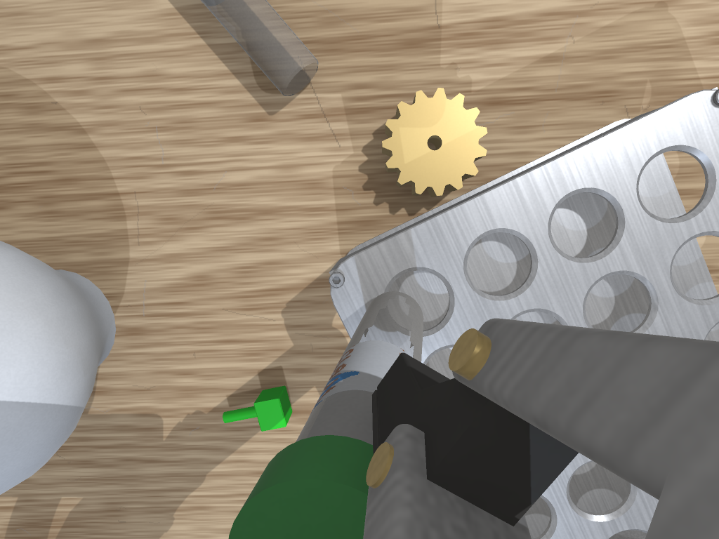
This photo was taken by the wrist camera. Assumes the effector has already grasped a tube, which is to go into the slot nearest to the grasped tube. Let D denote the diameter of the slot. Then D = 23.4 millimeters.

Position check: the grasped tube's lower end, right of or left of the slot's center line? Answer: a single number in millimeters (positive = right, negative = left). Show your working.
Tip at (394, 318), slot at (418, 302)
Gap along the axis ≈ 4.4 mm
Pushed straight in, it lands at (394, 315)
Its miss has a component of 24.0 px left
Scale that way ≈ 2.72 px/mm
Offset = 24.0 / 2.72 = 8.8 mm
Answer: -8.8
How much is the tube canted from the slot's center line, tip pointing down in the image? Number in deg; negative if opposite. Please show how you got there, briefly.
Tip at (394, 318)
50 mm back along its center line: (377, 378)
If it were straight, that would be at (401, 371)
The difference has a component of 8.2 px down in the image
At about 3.9 px/mm, that's 8.2 / 3.9 = 2.1 mm
Its rear end leans asin(2.1 / 50) = 2° that way, so its tip points up in the image
Answer: -2
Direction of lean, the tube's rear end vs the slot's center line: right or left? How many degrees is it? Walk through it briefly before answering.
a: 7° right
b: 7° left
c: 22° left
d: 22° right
Tip at (394, 318)
50 mm back along its center line: (377, 378)
If it were straight, that would be at (401, 371)
The difference has a component of 23.7 px left
At about 4.1 px/mm, that's 23.7 / 4.1 = 5.8 mm
Its rear end leans asin(5.8 / 50) = 7° that way, so its tip points right
Answer: b
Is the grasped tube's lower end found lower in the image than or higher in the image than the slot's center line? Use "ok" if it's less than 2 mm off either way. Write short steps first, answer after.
Tip at (394, 318), slot at (418, 302)
Gap along the axis ≈ 4.4 mm
Pushed straight in, it lands at (394, 315)
Its miss has a component of 13.4 px down in the image
Scale that way ≈ 2.64 px/mm
Offset = 13.4 / 2.64 = 5.1 mm
Answer: Lower
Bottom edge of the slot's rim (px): (417, 333)
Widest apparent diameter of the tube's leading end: 52 px
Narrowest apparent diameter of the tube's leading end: 49 px
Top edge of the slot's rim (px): (419, 271)
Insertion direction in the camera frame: [0.05, -0.14, 0.99]
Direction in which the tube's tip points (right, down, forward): [0.16, -0.18, 0.97]
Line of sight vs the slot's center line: 14°
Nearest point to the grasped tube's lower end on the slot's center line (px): (419, 305)
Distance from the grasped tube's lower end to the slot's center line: 10.2 mm
